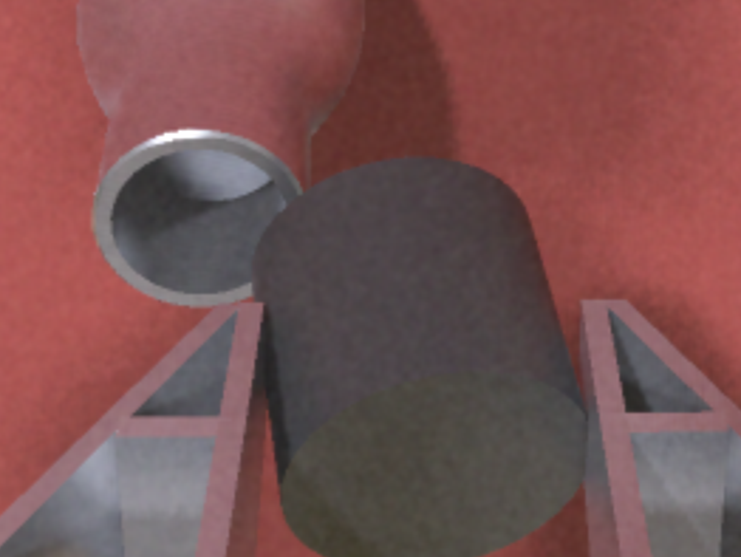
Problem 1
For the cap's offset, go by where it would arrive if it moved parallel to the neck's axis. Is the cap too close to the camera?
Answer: Yes.
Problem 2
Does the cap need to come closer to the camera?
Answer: No.
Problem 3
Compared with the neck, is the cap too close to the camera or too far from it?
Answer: Too close
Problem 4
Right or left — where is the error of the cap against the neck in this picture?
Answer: Right
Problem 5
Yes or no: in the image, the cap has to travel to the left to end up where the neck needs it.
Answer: Yes
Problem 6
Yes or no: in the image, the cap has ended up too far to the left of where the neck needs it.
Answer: No
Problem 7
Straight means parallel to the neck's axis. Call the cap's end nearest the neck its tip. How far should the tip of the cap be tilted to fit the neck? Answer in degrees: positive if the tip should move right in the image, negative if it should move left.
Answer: +9°
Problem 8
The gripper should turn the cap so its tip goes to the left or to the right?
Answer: So the tip goes to the right.
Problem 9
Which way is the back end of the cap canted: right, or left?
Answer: It's canted right.
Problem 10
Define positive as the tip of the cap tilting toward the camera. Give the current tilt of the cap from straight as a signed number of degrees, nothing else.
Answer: 11
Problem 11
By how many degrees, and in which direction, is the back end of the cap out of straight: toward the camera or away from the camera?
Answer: 11°, away from the camera
